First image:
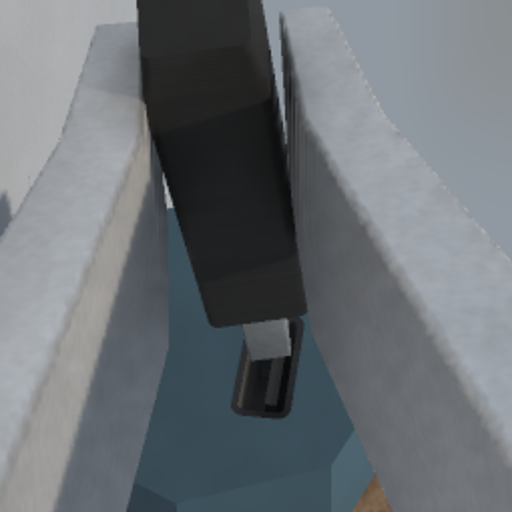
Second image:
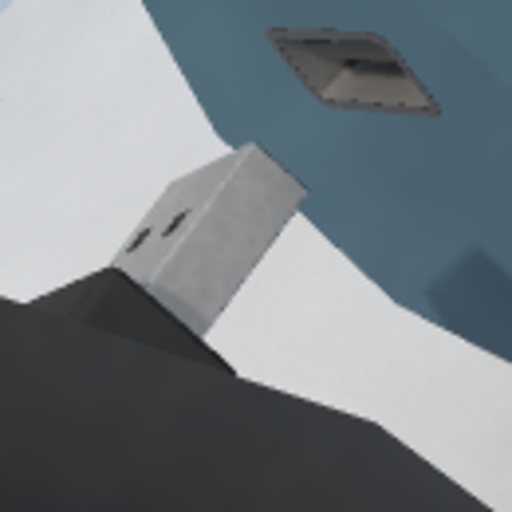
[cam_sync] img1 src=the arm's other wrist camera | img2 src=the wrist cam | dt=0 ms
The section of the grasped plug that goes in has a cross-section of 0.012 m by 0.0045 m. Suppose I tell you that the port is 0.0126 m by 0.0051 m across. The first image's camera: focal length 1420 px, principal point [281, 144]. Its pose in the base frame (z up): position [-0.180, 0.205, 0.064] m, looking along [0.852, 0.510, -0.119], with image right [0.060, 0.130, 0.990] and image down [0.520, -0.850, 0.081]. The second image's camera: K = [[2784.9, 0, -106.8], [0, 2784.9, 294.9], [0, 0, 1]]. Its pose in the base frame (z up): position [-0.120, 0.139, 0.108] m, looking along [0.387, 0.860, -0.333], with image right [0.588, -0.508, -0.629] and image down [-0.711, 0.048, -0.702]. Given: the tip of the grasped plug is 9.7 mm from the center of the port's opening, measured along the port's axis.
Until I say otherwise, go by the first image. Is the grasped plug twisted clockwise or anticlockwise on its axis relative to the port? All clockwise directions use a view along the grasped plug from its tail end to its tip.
Anticlockwise
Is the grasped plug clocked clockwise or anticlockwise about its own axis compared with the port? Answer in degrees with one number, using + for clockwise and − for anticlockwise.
-13
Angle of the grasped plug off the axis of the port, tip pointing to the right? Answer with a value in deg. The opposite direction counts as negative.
+5
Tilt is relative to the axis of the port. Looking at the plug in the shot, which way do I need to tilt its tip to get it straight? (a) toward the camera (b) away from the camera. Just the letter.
a
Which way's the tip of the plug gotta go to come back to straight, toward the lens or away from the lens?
Toward
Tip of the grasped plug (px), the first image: [265, 310]
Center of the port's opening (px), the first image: [268, 364]
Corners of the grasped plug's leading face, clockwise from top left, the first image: [240, 265], [280, 260], [291, 356], [249, 362]
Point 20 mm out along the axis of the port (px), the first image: [261, 252]
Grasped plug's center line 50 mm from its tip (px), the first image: [196, 10]
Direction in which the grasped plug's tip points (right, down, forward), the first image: [0.10, 0.58, 0.81]
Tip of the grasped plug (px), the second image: [239, 185]
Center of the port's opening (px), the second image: [350, 71]
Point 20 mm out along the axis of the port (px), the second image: [124, 309]
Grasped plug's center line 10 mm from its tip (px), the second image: [144, 313]
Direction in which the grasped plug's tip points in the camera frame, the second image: [0.59, -0.75, 0.32]
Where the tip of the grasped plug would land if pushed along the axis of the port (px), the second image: [347, 71]
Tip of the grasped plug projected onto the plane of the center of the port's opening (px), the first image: [268, 362]
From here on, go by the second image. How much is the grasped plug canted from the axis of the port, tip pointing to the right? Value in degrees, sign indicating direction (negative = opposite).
-6
